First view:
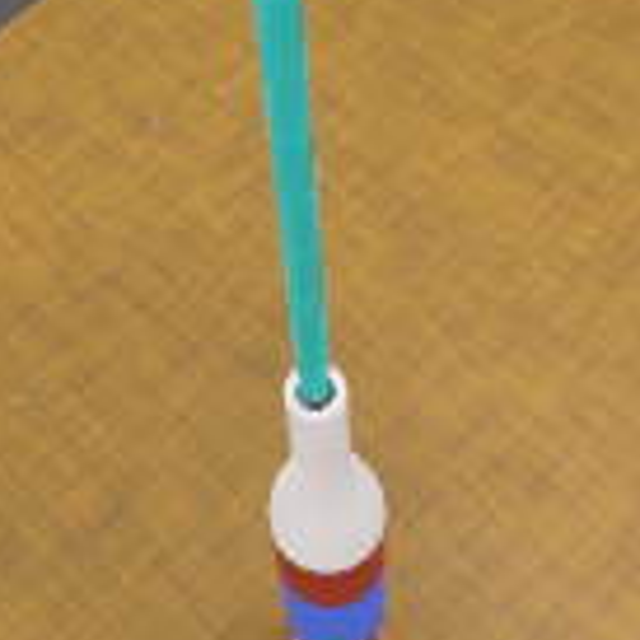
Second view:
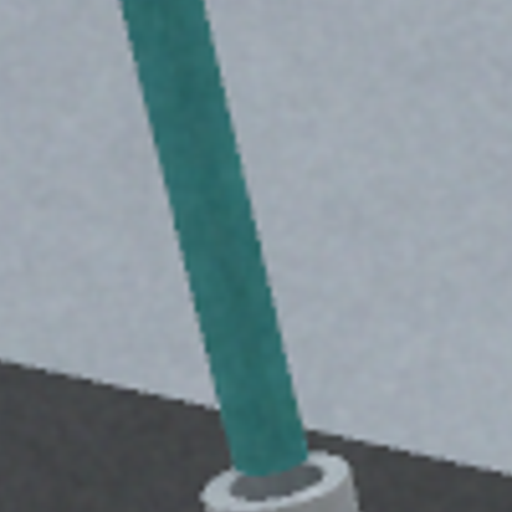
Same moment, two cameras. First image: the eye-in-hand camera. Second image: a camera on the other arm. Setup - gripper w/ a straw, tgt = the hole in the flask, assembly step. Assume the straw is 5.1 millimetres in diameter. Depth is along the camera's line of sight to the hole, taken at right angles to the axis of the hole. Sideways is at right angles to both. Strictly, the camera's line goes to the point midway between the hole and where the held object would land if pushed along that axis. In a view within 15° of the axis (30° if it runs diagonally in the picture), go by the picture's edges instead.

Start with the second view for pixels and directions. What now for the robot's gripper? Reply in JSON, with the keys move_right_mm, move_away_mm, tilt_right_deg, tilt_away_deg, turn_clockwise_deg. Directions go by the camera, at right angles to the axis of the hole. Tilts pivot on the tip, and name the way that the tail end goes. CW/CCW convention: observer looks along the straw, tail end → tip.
{"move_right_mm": 0.0, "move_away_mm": 0.0, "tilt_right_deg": 0, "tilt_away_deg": 0, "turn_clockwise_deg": 0}

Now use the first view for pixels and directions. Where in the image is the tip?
(315, 387)

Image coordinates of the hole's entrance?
(315, 391)

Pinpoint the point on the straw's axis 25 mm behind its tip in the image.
(308, 321)

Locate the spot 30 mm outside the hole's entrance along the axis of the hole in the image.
(307, 311)

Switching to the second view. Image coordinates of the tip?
(271, 461)

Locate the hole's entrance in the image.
(276, 481)

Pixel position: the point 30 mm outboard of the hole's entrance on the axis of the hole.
(181, 81)

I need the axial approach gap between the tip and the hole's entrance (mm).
1.6

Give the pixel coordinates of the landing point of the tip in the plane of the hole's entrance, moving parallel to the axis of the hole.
(276, 481)

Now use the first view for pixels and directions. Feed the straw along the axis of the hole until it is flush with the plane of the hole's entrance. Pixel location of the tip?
(315, 391)

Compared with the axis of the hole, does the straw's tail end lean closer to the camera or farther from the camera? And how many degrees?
0°
